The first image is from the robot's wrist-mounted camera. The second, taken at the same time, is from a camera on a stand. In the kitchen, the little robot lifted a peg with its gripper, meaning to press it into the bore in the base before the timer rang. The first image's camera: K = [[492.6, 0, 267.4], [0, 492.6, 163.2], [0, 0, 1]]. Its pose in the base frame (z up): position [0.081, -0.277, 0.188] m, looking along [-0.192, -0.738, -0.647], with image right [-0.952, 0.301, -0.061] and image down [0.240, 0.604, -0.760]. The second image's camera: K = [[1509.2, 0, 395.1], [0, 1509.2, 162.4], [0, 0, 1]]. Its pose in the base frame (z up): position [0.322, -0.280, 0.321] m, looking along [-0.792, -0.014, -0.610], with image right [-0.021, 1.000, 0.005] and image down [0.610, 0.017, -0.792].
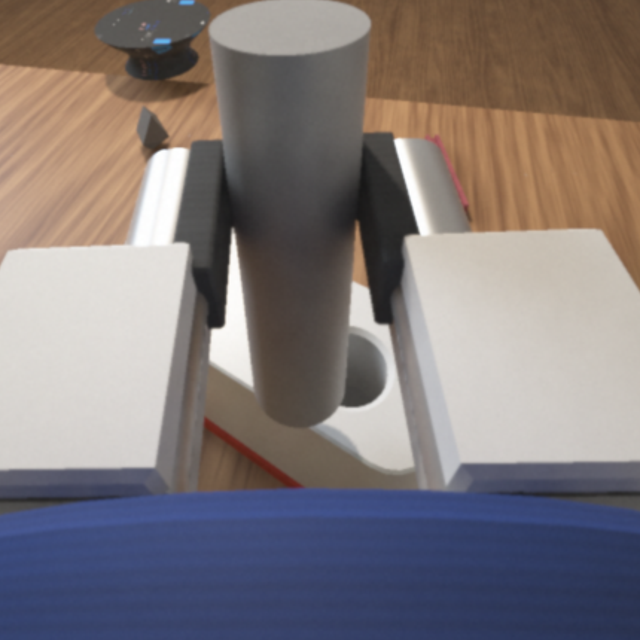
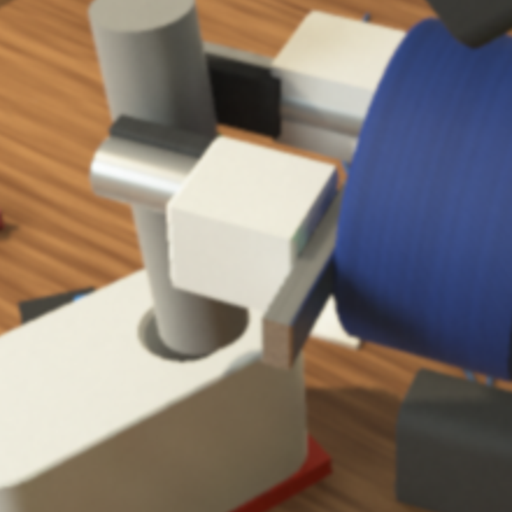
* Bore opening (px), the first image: [348, 365]
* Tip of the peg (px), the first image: [298, 381]
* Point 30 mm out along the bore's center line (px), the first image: [354, 303]
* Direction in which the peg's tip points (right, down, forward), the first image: [0.05, 0.81, 0.58]
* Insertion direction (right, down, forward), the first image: [0.06, 0.76, 0.65]
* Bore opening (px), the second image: [186, 327]
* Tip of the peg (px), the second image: [204, 323]
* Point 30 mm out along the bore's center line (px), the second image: [176, 236]
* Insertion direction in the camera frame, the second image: [0.00, 0.79, 0.61]
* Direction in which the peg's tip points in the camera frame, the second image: [0.08, 0.81, 0.58]
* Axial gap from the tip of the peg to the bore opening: 18 mm
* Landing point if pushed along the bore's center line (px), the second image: [210, 377]
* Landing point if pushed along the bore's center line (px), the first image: [300, 414]

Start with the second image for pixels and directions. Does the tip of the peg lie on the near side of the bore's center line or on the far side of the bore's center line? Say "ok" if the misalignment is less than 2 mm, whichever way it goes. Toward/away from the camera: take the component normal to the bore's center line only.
Near side

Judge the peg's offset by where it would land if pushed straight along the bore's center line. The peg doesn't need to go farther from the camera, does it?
Yes, it does.

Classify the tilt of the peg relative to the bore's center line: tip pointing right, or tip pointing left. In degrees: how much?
Right, 4°

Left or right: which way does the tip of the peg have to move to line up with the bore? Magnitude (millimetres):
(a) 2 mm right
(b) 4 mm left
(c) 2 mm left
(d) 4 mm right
b

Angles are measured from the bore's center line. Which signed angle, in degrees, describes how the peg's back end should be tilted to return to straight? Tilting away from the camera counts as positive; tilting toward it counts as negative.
-3°

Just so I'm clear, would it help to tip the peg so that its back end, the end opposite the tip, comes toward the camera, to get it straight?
Yes

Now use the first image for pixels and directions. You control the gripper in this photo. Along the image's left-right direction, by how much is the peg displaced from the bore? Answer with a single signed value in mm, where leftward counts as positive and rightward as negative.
+12 mm

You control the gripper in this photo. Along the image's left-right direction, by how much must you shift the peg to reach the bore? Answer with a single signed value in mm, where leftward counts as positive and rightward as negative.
-12 mm
